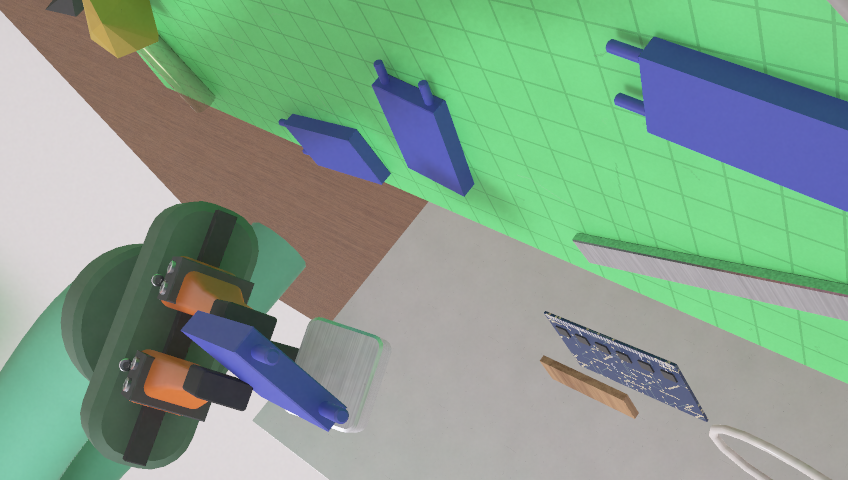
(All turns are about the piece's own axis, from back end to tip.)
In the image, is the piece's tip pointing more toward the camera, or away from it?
Toward
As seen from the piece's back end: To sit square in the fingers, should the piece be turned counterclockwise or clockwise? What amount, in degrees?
Clockwise, 21°
